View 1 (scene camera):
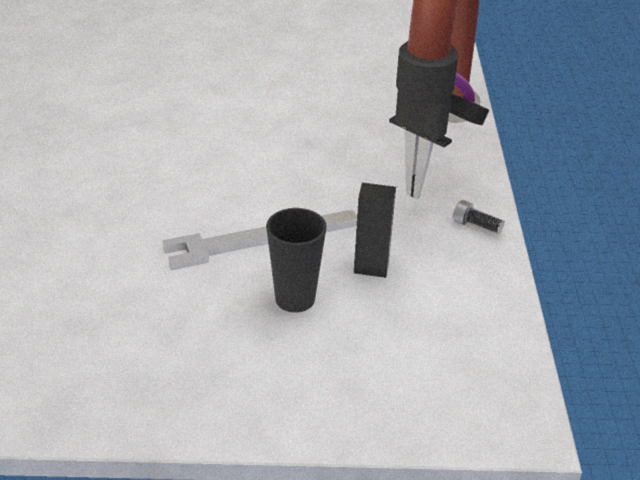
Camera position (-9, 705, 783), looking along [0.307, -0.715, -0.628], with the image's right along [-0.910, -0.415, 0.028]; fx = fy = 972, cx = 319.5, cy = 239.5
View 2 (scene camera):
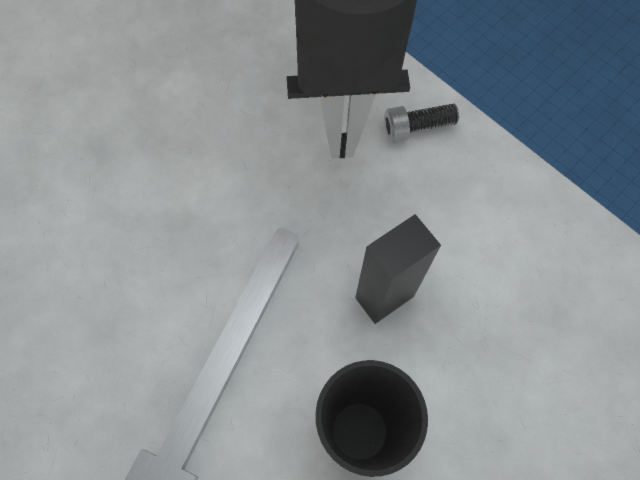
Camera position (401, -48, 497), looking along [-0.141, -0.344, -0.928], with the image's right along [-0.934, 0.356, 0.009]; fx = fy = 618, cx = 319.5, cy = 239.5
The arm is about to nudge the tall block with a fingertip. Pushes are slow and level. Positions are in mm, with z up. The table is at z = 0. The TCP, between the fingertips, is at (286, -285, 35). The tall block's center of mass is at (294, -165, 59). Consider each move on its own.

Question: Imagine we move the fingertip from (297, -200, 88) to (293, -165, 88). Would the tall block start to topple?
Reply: Yes.

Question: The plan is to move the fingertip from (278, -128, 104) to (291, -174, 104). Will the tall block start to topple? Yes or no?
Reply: Yes

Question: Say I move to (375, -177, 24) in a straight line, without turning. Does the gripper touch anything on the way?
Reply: No.

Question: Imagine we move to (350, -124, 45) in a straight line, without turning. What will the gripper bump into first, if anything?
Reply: The tall block

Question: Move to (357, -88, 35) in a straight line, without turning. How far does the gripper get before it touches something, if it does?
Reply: About 106 mm

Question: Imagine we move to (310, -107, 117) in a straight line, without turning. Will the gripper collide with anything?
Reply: Yes
